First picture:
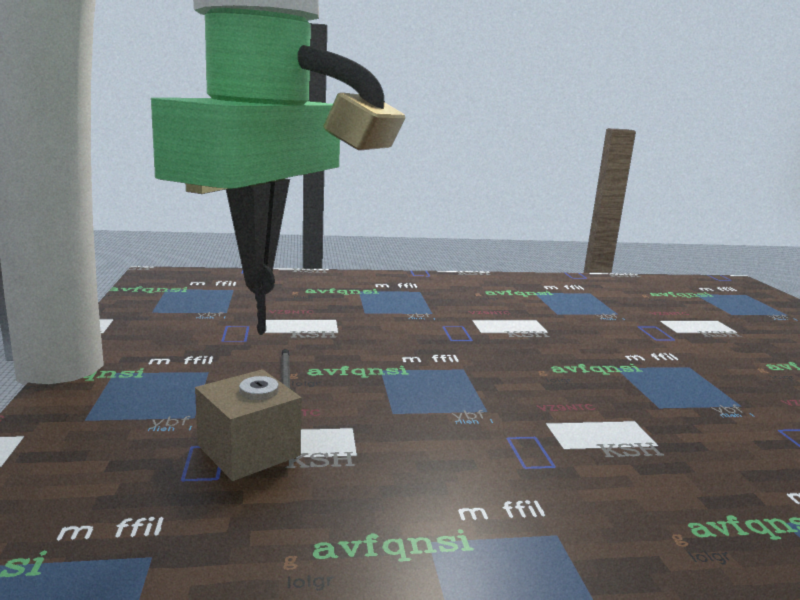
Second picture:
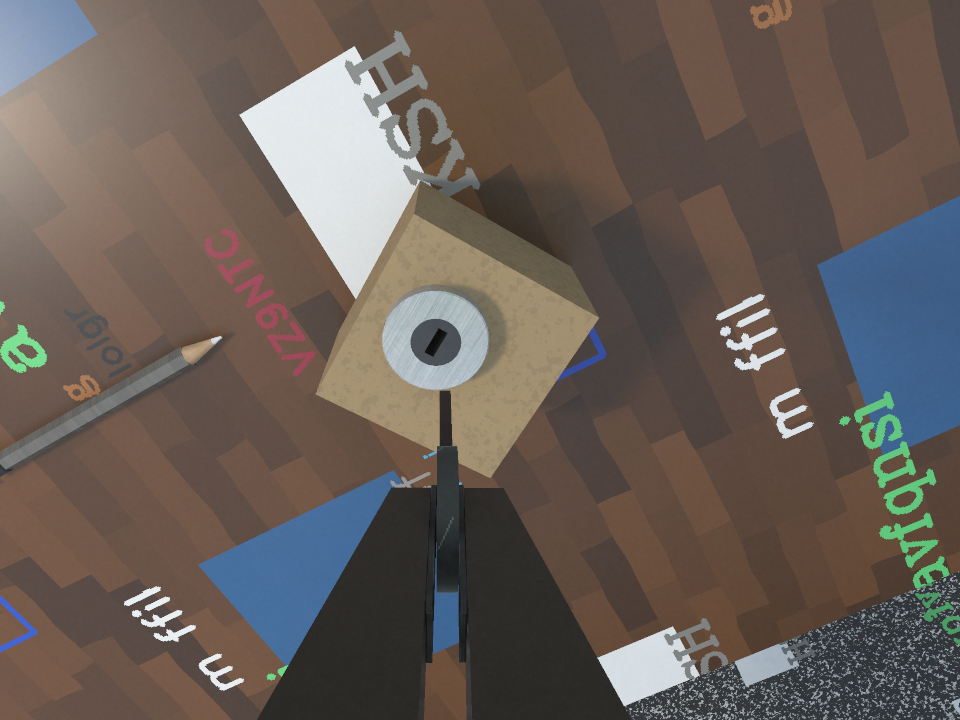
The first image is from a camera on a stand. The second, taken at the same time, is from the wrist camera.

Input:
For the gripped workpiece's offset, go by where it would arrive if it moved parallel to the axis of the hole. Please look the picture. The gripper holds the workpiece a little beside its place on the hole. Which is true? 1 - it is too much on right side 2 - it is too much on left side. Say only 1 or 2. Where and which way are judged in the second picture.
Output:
1

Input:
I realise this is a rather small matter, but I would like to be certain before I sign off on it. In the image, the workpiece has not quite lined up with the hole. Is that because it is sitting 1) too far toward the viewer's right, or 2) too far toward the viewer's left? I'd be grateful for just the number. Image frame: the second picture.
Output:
1

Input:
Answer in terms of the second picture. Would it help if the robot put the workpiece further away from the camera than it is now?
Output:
Yes

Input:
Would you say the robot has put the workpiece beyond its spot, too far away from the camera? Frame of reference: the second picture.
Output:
No

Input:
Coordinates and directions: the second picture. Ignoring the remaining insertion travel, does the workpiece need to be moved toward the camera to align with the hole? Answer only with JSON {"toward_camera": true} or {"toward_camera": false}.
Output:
{"toward_camera": false}

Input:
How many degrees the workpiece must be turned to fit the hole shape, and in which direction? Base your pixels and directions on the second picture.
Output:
29° clockwise
